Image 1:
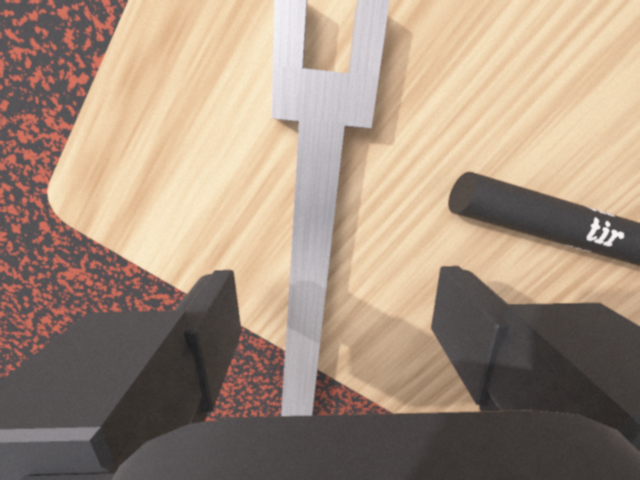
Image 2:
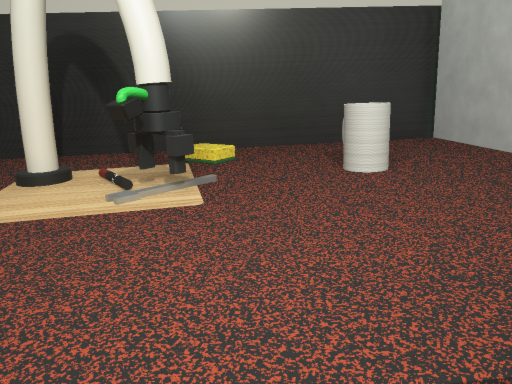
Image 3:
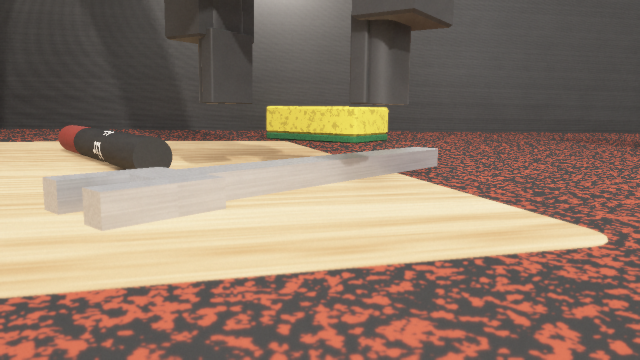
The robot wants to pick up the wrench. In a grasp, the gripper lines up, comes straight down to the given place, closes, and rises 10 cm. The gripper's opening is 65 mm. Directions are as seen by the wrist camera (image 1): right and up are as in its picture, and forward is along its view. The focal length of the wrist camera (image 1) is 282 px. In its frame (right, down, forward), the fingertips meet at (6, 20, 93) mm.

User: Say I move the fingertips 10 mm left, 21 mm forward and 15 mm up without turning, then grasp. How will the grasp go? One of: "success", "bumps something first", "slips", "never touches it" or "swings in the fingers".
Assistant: success

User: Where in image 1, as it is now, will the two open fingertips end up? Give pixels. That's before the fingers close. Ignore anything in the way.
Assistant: (228, 254) and (389, 251)

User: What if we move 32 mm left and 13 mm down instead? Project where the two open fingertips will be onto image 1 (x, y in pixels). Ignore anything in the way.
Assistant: (141, 342) and (337, 338)

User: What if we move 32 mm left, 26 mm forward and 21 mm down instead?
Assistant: (181, 338) and (334, 335)
